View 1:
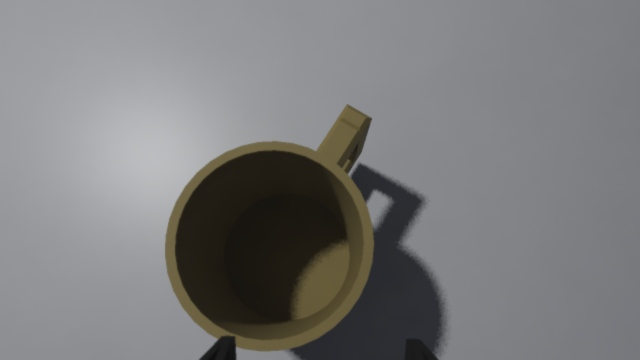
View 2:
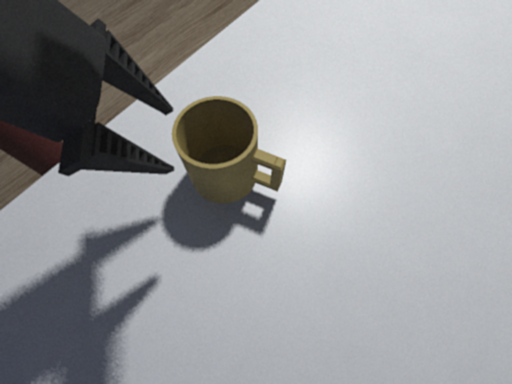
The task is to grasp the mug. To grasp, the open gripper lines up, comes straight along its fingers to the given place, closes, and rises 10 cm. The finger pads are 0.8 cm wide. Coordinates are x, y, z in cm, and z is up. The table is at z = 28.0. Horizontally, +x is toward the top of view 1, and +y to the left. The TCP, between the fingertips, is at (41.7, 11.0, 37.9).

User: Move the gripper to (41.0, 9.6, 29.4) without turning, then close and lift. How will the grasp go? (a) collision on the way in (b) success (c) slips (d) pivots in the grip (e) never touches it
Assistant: e

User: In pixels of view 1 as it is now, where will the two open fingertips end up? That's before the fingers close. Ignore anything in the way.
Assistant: (299, 338) and (400, 340)

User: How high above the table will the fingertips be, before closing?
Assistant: 1.4 cm

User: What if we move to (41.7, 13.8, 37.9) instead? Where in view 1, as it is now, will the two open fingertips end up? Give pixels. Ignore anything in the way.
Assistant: (134, 350) and (303, 353)

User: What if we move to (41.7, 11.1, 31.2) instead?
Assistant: (262, 325) and (371, 327)

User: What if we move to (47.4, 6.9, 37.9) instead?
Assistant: (372, 156) and (524, 158)
